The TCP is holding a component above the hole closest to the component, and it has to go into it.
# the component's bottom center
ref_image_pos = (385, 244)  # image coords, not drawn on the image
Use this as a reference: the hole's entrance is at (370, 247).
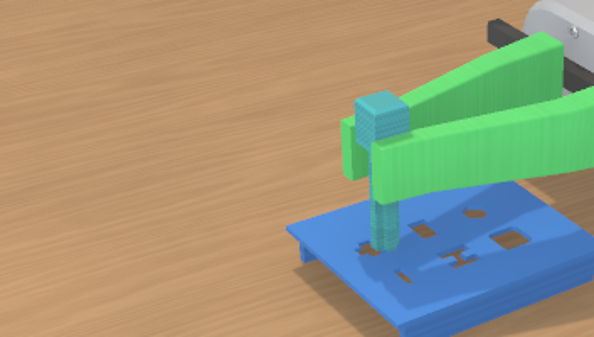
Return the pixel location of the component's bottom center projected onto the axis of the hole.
(370, 246)

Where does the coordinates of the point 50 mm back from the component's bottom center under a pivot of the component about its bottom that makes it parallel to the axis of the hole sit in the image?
(381, 107)

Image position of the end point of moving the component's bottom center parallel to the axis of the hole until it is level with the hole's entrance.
(385, 245)

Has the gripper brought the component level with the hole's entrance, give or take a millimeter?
yes

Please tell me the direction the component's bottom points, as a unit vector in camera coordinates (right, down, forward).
[-0.05, 0.85, 0.52]

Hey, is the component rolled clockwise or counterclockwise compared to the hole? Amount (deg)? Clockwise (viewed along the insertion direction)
Unclear from this view: somewhere between 17.0° clockwise and 11.0° counterclockwise. A closer look or another angle would help.

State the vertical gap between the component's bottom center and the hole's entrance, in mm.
0 mm

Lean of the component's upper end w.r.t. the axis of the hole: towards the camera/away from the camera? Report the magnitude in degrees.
towards, 0.4°

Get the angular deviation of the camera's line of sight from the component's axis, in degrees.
58.0°
